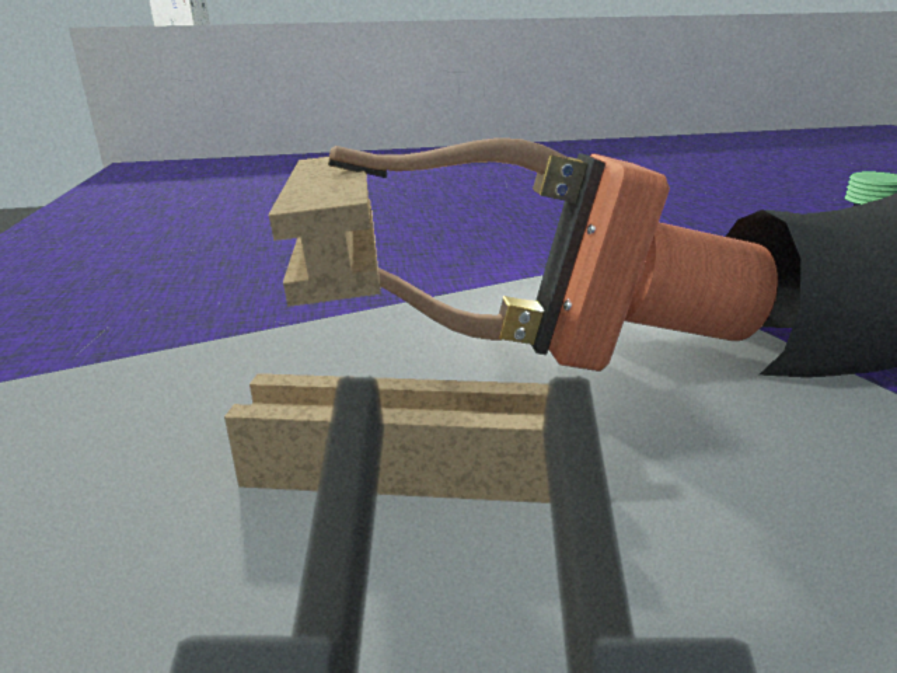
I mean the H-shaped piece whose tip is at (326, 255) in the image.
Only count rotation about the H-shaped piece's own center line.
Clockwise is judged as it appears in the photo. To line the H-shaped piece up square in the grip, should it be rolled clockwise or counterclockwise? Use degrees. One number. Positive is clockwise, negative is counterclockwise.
19
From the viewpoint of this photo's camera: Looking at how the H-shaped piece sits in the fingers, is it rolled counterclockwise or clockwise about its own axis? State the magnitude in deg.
19° counterclockwise
